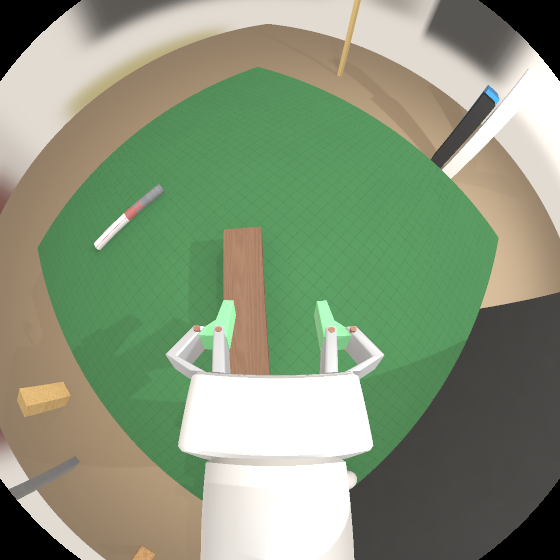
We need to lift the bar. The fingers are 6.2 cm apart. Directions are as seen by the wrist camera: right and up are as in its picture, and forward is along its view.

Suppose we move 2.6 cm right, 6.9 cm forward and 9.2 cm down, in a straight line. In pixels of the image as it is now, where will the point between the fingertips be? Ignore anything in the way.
(299, 377)

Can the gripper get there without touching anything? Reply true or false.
false

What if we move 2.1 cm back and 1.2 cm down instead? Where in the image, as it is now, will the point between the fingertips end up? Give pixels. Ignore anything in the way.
(274, 330)

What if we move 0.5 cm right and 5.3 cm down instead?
(281, 372)

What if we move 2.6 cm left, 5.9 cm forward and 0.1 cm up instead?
(251, 300)

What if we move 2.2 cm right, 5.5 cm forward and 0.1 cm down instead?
(298, 302)

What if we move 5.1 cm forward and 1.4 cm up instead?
(276, 287)

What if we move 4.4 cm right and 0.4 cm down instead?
(331, 313)

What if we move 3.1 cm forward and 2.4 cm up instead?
(275, 277)
